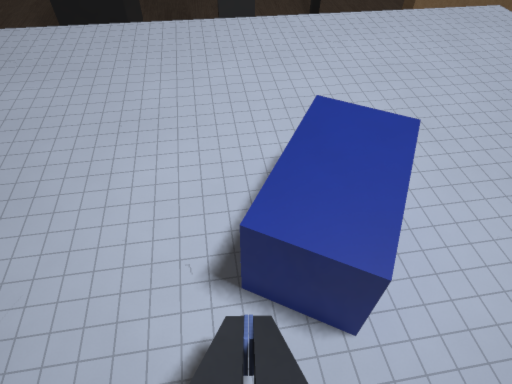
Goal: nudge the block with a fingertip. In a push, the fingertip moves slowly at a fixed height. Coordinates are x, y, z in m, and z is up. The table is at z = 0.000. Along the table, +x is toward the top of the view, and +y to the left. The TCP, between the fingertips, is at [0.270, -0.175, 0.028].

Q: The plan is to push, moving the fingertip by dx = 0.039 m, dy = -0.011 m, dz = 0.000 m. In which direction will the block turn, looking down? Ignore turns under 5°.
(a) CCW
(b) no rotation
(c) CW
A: c
